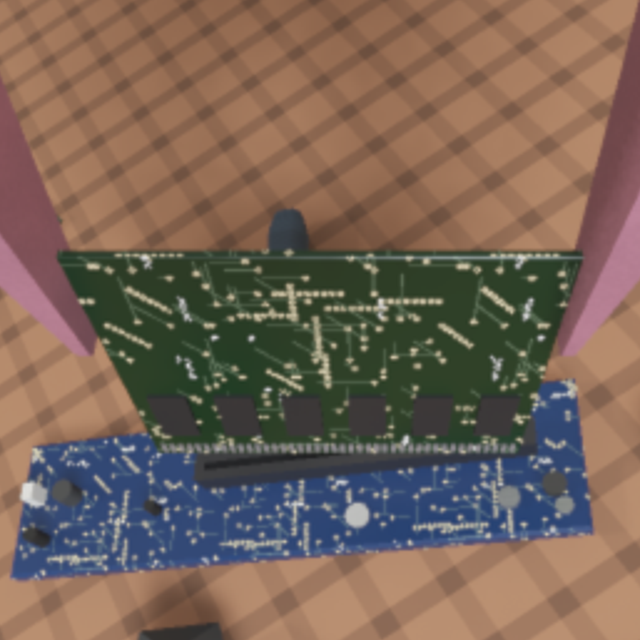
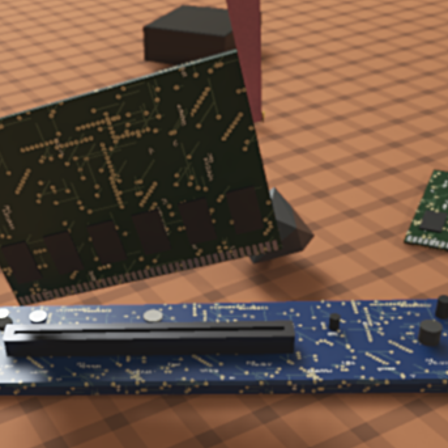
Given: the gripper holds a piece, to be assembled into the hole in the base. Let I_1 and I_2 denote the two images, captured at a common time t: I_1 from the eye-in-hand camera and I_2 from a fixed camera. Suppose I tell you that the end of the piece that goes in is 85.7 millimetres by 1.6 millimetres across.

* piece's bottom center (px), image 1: (338, 450)
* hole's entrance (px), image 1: (356, 449)
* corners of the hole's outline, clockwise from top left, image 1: (209, 462), (517, 427), (518, 435), (208, 469)
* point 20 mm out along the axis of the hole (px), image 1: (334, 415)
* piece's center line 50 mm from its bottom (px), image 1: (325, 312)
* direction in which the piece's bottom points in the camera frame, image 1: [0.00, 0.45, 0.89]
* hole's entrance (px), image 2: (146, 330)
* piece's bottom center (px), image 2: (146, 278)
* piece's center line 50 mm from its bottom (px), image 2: (95, 142)
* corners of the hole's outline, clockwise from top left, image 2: (18, 330), (279, 326), (280, 330), (17, 334)
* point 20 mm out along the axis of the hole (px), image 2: (143, 278)
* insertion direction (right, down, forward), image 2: [0.08, 0.82, 0.57]
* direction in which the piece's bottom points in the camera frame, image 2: [0.32, 0.74, 0.60]
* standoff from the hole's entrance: 15.3 mm
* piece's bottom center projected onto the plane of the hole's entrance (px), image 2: (148, 317)
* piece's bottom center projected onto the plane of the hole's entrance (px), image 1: (355, 474)
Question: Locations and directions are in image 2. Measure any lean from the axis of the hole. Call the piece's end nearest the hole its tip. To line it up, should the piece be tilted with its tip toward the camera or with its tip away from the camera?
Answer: Tilt it 5° with its tip toward the camera.
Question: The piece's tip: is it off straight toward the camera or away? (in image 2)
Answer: Away, by 5°.
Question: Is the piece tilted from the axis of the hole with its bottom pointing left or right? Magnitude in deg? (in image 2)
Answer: right, 14°
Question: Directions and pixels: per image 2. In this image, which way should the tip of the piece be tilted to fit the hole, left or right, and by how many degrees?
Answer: Left, 14 degrees
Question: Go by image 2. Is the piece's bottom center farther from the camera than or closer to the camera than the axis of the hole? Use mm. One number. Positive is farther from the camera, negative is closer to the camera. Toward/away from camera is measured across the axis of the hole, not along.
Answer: +7.0
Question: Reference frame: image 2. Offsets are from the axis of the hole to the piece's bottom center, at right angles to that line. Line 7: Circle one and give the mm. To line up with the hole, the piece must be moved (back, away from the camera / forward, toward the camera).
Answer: Forward, toward the camera, 7.0 mm
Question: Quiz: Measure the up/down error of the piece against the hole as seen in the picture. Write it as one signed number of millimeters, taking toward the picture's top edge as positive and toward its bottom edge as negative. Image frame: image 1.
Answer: -7.0 mm
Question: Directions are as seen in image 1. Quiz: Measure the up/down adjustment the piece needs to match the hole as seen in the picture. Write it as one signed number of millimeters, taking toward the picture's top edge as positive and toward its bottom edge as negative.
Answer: +7.0 mm
